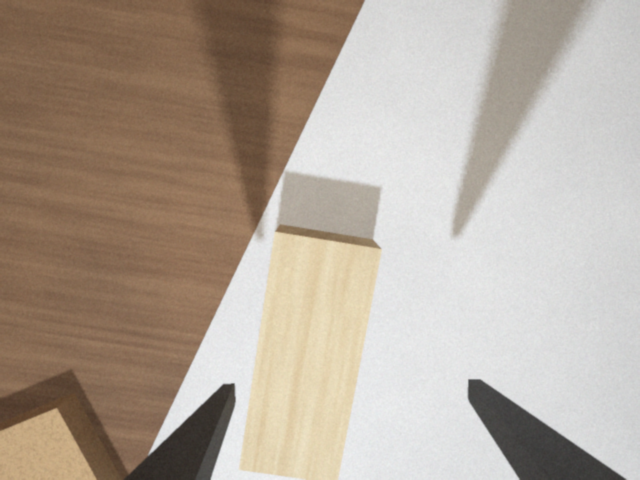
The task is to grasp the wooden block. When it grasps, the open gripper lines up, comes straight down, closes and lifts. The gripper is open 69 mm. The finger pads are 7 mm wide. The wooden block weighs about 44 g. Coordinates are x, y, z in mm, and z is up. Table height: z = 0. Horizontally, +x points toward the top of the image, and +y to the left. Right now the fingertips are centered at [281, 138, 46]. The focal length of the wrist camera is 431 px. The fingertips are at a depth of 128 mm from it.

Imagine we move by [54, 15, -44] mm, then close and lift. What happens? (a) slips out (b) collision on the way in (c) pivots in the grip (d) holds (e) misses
e

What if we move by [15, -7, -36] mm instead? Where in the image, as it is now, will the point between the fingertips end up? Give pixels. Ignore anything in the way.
[362, 305]

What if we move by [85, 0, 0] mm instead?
[355, 91]

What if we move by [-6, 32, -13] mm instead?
[252, 387]

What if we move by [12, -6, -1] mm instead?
[373, 351]

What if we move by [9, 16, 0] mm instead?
[299, 362]

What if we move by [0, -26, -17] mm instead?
[424, 365]

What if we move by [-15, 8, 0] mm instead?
[324, 436]
